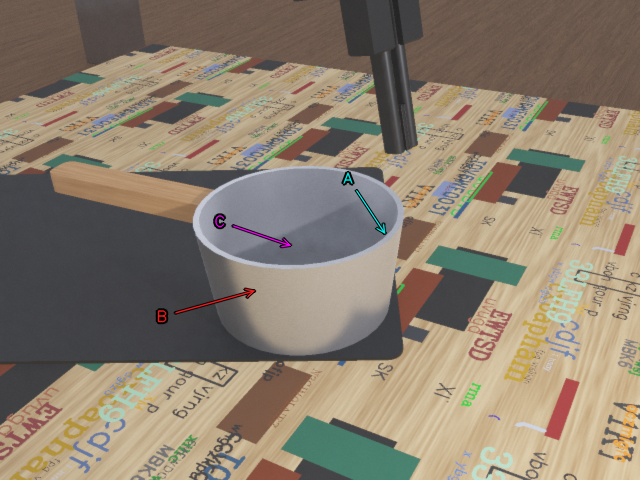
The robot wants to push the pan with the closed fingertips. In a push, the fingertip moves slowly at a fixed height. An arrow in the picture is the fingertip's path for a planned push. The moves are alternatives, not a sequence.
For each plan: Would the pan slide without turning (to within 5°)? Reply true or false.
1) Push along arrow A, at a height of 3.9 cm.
false
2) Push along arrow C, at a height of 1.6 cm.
false
